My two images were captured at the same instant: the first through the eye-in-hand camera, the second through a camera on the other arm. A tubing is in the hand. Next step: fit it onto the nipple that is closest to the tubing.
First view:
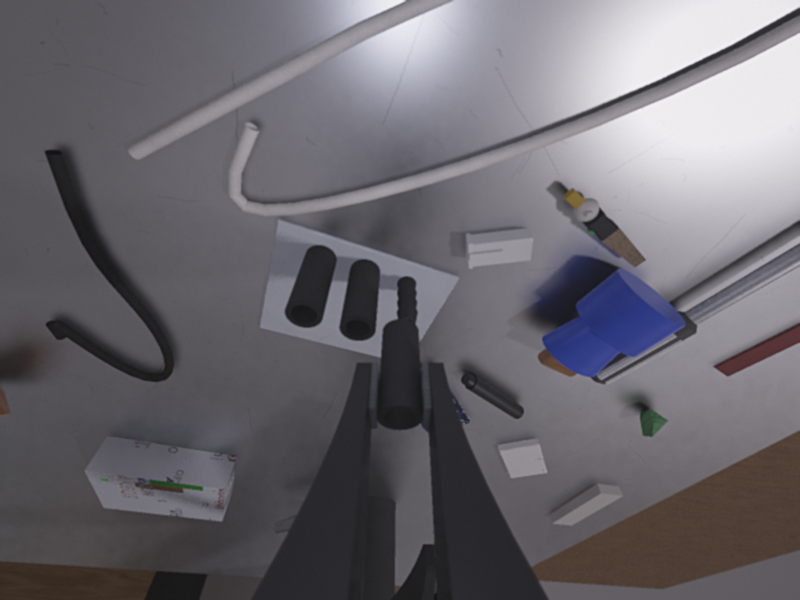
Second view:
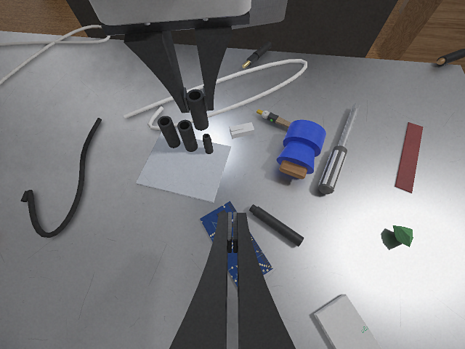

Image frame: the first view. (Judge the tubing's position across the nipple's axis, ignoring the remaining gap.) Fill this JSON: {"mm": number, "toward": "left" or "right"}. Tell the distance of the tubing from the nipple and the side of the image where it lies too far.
{"mm": 2.9, "toward": "left"}

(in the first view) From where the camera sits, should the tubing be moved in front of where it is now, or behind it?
behind
